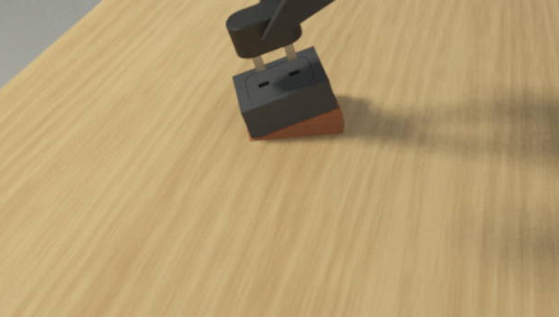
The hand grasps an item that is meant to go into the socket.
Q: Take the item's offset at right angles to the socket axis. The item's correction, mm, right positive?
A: -2 mm
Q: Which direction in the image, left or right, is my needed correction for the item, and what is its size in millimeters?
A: Left, 2 mm
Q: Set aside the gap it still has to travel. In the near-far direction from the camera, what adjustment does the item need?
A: Move it farther from the camera.
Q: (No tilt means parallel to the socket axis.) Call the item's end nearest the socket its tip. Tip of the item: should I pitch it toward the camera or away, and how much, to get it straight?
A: Toward, 3°
